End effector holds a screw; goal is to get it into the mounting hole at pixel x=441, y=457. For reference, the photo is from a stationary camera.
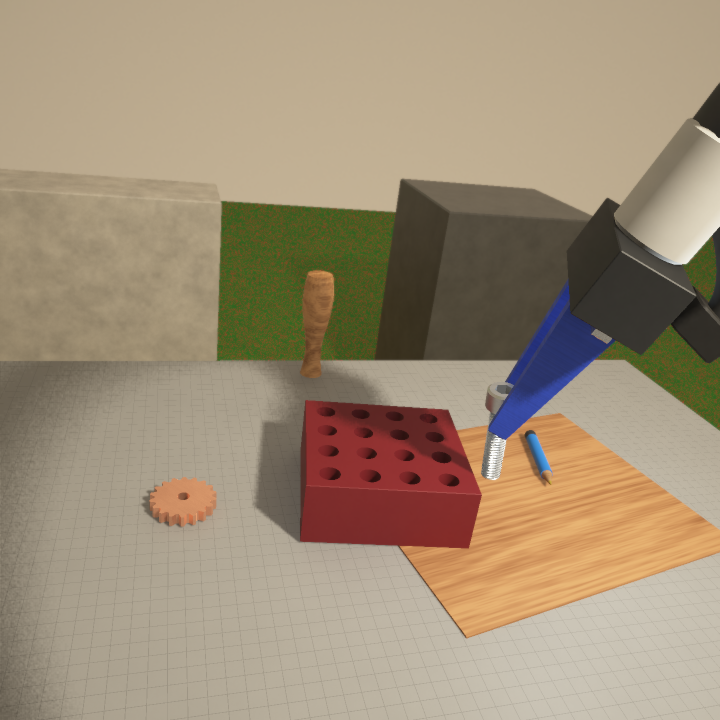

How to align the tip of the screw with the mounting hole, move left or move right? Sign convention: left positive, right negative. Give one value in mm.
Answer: 42
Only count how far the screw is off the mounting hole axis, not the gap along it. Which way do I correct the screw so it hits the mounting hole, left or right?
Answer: left
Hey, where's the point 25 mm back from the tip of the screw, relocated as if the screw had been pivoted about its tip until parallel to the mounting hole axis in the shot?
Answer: (496, 448)
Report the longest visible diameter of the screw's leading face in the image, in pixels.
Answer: 18
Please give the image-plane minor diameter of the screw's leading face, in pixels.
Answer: 11
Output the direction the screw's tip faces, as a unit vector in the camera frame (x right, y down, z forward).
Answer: [-0.03, 0.86, 0.50]
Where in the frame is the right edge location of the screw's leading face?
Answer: (499, 475)
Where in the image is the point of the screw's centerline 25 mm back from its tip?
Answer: (494, 449)
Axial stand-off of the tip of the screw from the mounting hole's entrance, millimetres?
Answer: 3 mm
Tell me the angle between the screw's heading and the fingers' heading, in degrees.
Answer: 25
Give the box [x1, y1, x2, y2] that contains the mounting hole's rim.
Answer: [431, 451, 451, 463]
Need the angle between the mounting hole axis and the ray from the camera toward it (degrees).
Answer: 58
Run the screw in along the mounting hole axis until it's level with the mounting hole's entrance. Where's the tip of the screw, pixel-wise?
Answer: (489, 476)
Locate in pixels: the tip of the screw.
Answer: (490, 474)
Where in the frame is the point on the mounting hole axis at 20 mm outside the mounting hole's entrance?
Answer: (445, 437)
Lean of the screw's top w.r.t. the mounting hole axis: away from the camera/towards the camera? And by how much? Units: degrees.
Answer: 6° towards
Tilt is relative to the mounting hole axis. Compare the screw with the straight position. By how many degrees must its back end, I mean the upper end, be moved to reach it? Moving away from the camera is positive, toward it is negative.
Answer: +6°
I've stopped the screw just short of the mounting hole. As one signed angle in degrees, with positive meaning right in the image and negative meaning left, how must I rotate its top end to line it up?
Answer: 4°
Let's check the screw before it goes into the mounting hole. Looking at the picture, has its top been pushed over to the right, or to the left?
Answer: Left
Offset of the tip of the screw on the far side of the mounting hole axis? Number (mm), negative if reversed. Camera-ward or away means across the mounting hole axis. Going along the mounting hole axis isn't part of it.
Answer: -11
